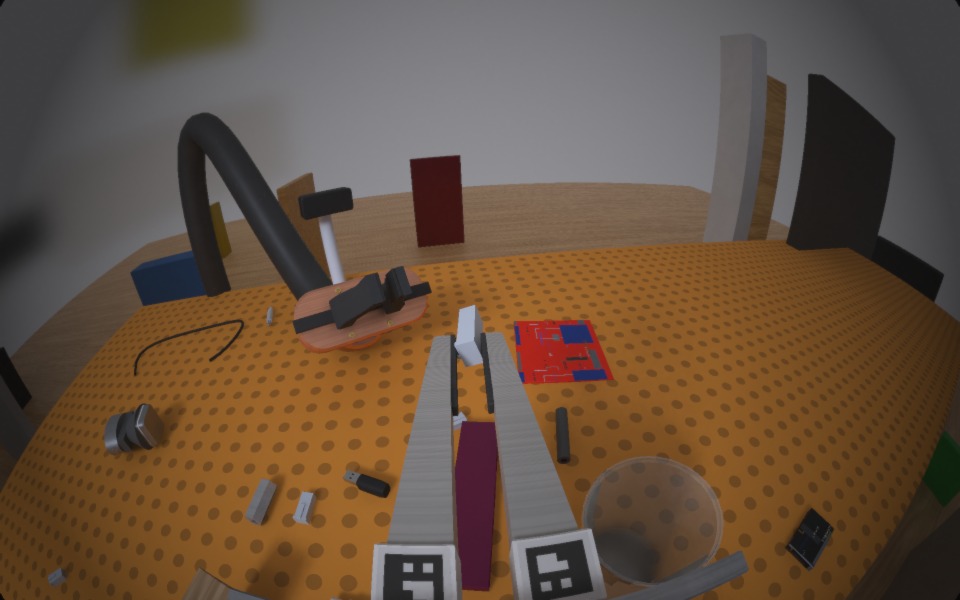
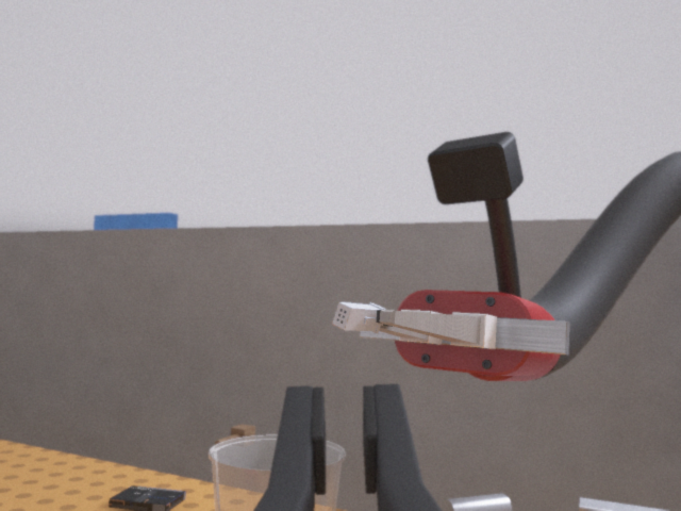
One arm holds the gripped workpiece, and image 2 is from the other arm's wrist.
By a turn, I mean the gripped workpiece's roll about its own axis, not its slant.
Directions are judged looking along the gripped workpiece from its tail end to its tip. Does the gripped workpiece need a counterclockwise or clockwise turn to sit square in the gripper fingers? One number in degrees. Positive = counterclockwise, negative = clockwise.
-18
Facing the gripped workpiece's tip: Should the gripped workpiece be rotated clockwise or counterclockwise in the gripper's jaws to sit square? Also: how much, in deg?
18° counterclockwise
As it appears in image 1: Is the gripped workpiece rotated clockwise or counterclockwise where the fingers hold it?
Counterclockwise
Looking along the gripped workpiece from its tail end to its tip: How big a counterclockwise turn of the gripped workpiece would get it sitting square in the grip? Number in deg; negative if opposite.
-18
